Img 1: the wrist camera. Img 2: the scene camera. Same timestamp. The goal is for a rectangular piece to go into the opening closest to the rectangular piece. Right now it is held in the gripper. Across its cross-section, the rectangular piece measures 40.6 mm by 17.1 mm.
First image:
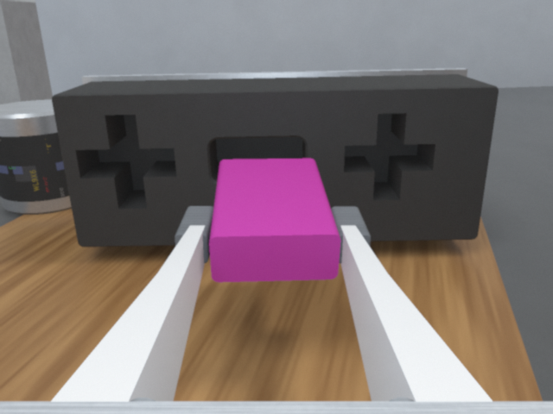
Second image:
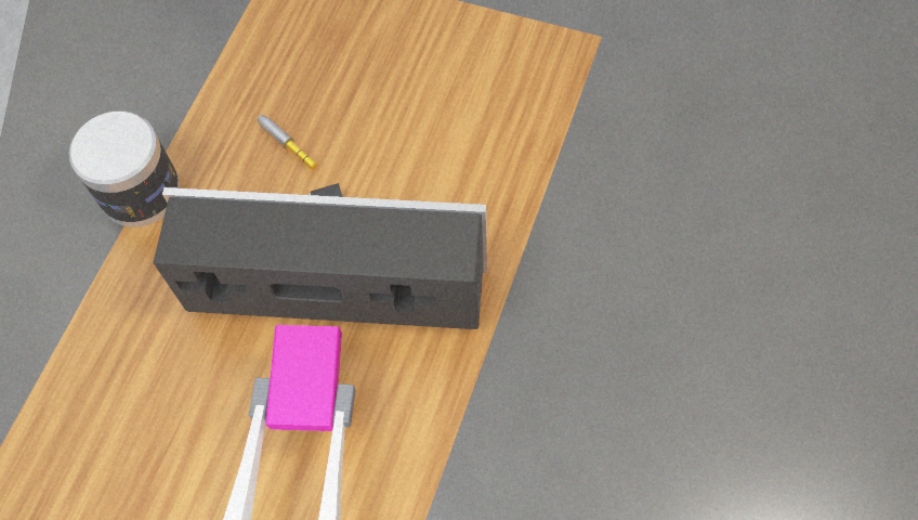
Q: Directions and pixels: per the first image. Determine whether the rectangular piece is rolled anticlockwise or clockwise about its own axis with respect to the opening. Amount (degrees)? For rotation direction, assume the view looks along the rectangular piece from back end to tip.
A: clockwise, 1°
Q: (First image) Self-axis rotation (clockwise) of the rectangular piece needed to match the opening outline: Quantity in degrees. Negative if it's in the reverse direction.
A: -1
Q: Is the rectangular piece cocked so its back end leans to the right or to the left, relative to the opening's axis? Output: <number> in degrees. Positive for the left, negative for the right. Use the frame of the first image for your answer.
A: -3
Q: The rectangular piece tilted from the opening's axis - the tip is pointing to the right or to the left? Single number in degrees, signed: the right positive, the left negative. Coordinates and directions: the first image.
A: -3
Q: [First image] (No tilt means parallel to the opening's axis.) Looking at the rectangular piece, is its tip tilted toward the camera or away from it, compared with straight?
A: toward
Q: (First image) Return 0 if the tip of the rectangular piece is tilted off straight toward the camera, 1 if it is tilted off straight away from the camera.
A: 0
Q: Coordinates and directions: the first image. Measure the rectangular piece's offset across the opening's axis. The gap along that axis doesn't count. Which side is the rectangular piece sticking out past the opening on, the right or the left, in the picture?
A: right
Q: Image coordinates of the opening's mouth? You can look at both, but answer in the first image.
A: [257, 160]
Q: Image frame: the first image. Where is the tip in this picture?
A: [267, 177]
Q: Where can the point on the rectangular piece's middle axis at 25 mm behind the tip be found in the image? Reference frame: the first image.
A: [270, 204]
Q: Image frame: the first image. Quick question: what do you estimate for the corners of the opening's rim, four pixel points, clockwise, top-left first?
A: [208, 139], [305, 137], [305, 181], [211, 183]
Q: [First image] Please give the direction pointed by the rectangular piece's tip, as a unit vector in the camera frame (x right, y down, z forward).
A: [-0.05, -0.46, 0.88]
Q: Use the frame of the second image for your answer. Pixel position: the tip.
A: [309, 329]
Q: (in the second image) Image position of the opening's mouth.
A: [307, 293]
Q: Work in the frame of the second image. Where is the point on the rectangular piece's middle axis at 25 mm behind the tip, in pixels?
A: [305, 368]
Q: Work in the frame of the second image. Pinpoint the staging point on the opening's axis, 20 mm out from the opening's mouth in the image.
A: [302, 321]
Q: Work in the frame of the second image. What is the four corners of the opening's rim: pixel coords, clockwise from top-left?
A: [269, 284], [339, 288], [344, 302], [275, 298]
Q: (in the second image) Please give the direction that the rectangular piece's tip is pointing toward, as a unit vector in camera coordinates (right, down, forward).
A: [0.03, -0.94, 0.35]
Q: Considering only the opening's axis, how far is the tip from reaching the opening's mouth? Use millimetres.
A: 24.8 mm
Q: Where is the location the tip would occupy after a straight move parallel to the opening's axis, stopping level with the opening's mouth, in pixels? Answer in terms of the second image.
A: [314, 294]
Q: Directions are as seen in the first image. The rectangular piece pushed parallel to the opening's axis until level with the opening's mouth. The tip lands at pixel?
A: [268, 161]
